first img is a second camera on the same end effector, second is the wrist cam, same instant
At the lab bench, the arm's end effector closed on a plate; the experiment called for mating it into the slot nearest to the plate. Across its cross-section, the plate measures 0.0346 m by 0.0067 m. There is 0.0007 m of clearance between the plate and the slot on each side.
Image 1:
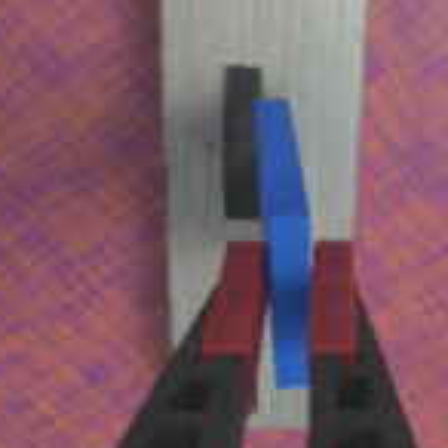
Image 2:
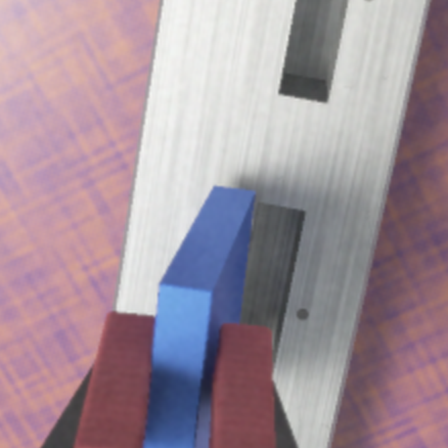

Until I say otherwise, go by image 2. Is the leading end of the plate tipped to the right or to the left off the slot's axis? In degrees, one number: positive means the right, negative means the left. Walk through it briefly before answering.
Leading end at [223, 289]
30 mm back along its center line: [192, 364]
If it were straight, that would be at [208, 368]
The difference has a component of 16.5 px to the left
At about 7.21 px/mm, that's 16.5 / 7.21 = 2.3 mm
Its tail end leans asin(2.3 / 30) = 4° that way, so its leading end points to the right
Final answer: 4

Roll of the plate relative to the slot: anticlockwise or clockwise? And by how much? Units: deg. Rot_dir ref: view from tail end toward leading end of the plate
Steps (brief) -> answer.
Across its leading end, its midline runs from [202, 286] to [243, 292]
Matched to the slot, that would run from [202, 284] to [243, 293]
So it's rolled about 4° anticlockwise
Final answer: anticlockwise, 4°

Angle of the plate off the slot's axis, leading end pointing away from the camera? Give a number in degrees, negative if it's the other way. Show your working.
Leading end at [223, 289]
30 mm back along its center line: [192, 364]
If it were straight, that would be at [208, 368]
The difference has a component of 1.7 px nearer to the camera
At about 6.56 px/mm, that's 1.7 / 6.56 = 0.3 mm
Its tail end leans asin(0.3 / 30) = 1° that way, so its leading end points further from the camera
Final answer: 1

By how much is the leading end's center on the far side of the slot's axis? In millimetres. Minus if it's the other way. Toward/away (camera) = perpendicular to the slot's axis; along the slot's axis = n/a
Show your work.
Image 2: leading end at [223, 289], slot at [262, 306]
Image 1: leading end at [274, 175], slot at [242, 146]
Let g be the gap along the axis, d the offset away from image 2's camera, and s the offset to the right in image 2
s ≈ -6.8 mm
In image 2 it looks -2.2 mm out along the axis: 0.38 g + 0.92 d + 0.04 s = -2.2
In image 1 it looks 5.5 mm out along the axis: 0.44 g - 0.89 d + 0.12 s = 5.5
Solving: g = 5.5 mm, d = -4.4 mm
Final answer: -4.4

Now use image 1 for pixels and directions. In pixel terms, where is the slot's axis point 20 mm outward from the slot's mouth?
[237, 192]

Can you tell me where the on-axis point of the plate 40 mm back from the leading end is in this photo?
[290, 287]

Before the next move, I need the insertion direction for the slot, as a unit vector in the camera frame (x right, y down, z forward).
[-0.04, -0.44, 0.89]

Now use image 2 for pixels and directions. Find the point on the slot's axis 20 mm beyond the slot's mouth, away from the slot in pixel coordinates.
[257, 357]

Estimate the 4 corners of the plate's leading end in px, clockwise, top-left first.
[214, 184], [255, 190], [231, 388], [192, 382]

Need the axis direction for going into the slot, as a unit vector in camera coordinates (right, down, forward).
[0.05, -0.30, 0.95]

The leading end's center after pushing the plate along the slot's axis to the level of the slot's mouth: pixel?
[225, 277]

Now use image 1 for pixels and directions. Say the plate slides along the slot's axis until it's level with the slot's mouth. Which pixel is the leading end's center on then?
[275, 163]
